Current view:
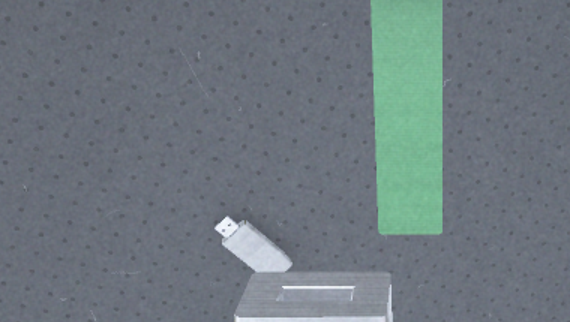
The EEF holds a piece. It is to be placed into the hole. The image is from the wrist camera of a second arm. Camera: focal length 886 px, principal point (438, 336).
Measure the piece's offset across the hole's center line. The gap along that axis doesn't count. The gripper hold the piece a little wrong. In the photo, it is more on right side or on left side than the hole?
Right side
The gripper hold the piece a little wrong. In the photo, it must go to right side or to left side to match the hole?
Left side
